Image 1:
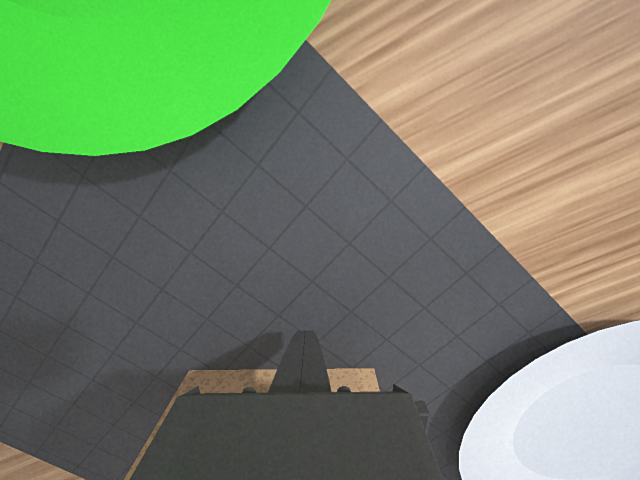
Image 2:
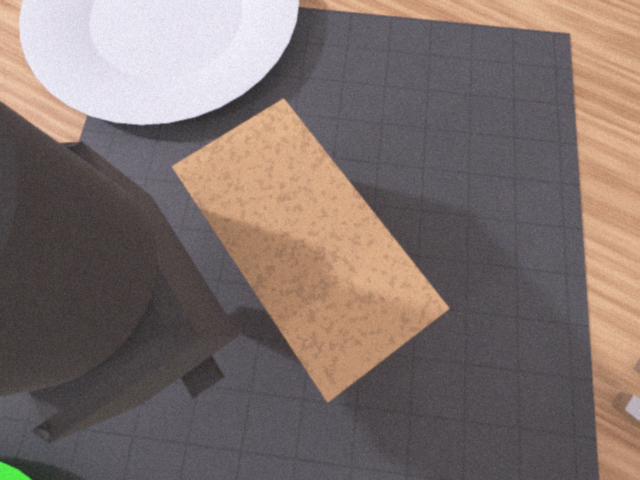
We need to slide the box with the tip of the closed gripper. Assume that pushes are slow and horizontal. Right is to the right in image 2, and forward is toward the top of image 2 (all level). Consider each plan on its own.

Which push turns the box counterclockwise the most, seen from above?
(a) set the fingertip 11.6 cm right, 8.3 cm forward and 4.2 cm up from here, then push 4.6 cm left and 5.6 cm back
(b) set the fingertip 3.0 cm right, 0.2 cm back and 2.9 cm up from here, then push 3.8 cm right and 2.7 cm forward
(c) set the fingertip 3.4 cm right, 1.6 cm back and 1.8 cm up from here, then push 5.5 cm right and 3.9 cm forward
(c)

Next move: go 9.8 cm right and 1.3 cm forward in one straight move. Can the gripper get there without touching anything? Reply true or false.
false

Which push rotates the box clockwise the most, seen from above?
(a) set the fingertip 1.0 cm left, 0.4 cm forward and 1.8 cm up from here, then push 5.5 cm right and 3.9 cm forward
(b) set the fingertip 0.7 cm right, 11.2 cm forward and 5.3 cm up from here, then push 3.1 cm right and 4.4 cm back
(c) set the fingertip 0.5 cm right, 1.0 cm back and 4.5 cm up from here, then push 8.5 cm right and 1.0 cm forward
(a)
